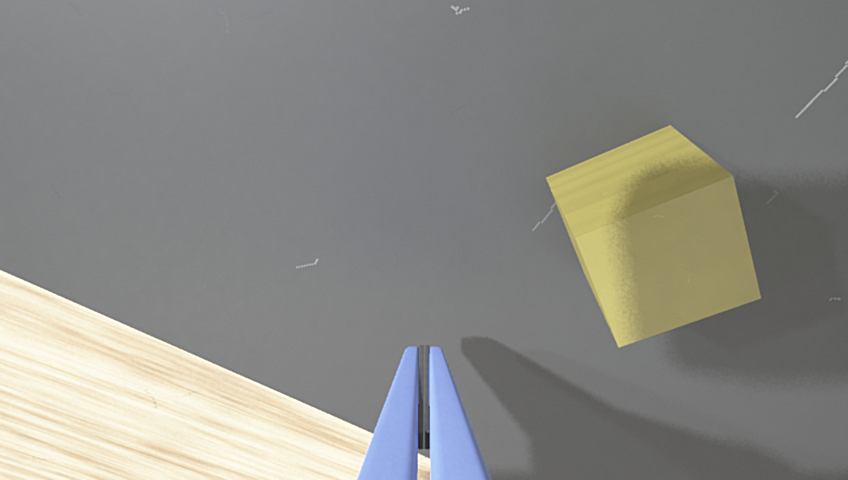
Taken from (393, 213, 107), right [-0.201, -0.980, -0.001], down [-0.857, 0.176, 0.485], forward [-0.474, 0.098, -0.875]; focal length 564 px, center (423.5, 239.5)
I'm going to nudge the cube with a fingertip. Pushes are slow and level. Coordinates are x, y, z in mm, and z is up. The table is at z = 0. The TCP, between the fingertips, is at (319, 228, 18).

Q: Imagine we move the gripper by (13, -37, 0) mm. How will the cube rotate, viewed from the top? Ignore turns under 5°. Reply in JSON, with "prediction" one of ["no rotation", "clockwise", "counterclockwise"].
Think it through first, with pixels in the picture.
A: The push goes from (424, 353) to (603, 269).
In the picture, it goes mostly right.
The center of mass is at (645, 233). Projected to the push's height, it's at (655, 247).
The push's line passes through the center of mass.
Pushing right, through the center of mass, slides it with almost no turn.
Answer: {"prediction": "no rotation"}

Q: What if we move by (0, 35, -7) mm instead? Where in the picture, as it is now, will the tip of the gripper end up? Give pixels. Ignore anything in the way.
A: (269, 356)

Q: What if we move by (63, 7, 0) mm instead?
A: (296, 41)
